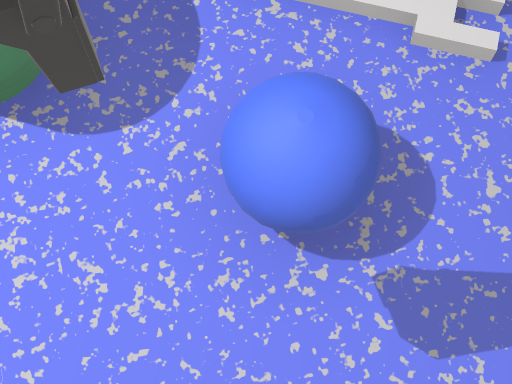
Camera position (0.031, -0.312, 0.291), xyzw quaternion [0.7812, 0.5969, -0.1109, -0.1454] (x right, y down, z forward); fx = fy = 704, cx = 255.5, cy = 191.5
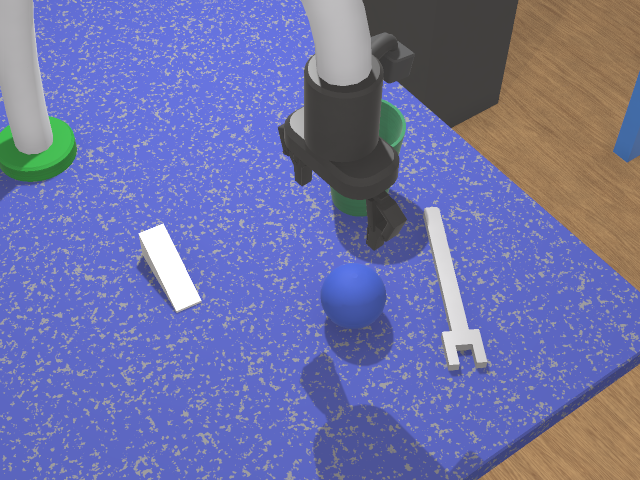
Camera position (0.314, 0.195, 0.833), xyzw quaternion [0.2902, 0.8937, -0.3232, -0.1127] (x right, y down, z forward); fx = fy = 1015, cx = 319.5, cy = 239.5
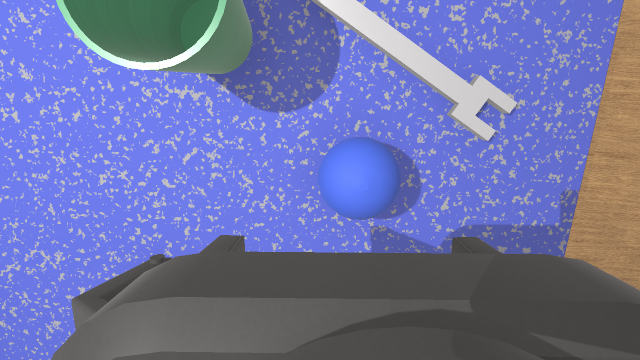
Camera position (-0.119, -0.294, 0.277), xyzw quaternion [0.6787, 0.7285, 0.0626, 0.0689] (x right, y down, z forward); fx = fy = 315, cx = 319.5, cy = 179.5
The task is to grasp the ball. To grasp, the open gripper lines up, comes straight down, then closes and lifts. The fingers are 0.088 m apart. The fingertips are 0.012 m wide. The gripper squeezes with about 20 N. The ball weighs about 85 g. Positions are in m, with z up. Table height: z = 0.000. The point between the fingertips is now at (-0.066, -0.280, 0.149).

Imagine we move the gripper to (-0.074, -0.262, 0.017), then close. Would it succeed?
Yes

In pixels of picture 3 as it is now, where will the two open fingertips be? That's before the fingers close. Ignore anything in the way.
(306, 177) and (412, 178)

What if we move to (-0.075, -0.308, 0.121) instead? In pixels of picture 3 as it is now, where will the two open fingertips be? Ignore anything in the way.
(205, 206) and (376, 207)

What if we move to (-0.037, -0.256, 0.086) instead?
(305, 254) and (443, 255)

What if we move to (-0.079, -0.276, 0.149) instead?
(255, 219) and (465, 221)

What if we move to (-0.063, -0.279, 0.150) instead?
(246, 257) and (452, 258)
